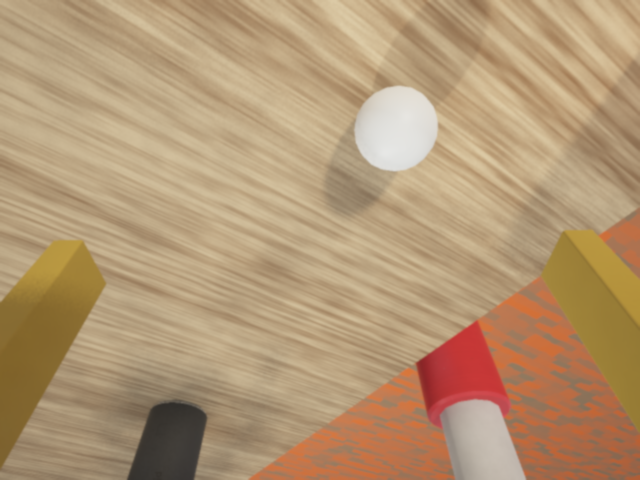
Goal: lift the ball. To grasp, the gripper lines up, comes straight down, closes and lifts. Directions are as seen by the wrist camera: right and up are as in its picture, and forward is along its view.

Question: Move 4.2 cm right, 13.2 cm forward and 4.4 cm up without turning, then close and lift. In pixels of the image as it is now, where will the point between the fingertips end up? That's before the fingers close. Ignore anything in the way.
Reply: [395, 171]

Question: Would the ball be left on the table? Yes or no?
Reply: Yes
